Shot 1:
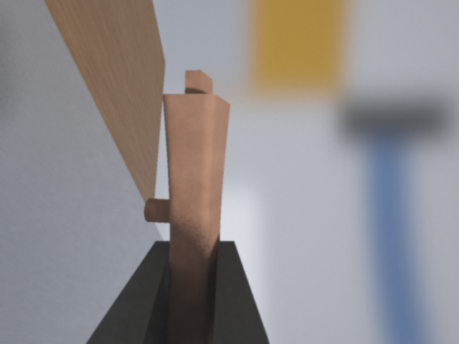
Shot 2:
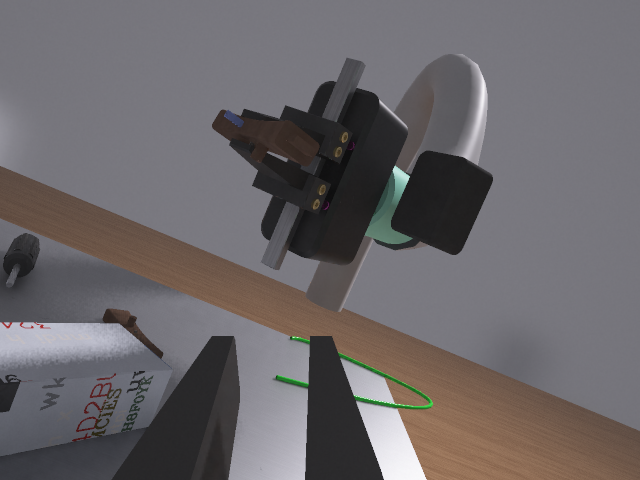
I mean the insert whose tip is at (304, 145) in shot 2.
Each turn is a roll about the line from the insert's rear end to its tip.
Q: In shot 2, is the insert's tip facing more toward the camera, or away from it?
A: Toward

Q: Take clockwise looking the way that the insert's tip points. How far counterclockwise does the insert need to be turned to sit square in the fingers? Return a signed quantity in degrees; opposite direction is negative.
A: -10

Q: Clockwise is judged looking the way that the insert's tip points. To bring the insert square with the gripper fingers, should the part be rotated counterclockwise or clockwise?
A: Clockwise

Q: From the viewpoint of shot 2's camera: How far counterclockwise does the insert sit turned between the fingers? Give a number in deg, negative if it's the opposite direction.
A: -10

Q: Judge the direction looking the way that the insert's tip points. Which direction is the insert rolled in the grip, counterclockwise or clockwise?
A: Counterclockwise
